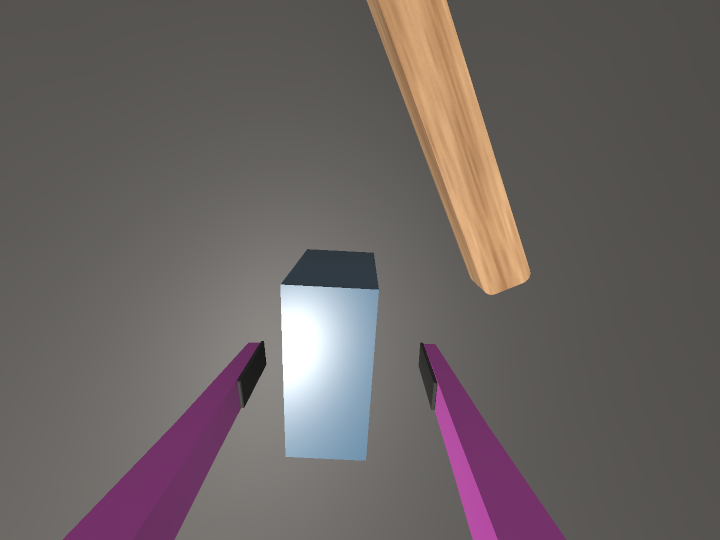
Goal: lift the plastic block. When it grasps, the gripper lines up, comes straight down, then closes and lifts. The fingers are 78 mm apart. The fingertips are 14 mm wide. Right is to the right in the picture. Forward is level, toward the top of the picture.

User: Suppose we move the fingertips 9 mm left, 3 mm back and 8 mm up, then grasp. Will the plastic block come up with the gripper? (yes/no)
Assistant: yes

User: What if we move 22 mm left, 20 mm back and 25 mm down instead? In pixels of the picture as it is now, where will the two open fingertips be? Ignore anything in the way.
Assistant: [245, 357] and [373, 358]

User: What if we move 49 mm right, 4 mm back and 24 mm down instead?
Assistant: [361, 335] and [494, 336]
